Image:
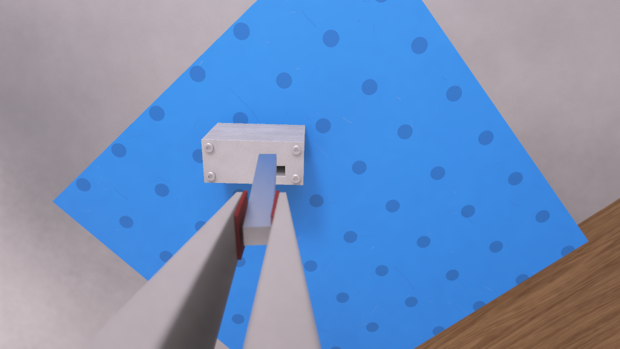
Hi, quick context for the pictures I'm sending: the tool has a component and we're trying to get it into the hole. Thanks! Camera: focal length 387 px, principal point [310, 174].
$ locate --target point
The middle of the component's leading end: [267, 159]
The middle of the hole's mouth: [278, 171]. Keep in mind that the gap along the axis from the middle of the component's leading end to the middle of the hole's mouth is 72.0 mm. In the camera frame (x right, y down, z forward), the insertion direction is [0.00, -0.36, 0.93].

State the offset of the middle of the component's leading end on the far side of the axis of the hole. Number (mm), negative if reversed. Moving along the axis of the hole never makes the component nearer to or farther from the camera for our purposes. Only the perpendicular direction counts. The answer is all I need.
-32
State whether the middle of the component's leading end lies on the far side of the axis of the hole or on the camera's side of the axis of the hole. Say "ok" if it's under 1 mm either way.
Camera's side
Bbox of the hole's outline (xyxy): [270, 165, 285, 176]
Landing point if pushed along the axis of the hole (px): [278, 127]
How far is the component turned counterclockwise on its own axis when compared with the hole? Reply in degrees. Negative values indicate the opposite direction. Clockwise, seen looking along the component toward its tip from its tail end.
1.6
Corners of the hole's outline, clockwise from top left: [270, 165], [285, 166], [285, 176], [270, 176]
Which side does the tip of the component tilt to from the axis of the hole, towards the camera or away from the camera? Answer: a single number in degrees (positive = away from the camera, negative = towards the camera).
2.7
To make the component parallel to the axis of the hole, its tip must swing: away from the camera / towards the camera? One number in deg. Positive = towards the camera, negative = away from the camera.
2.7
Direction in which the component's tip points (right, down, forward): [-0.06, -0.33, 0.94]
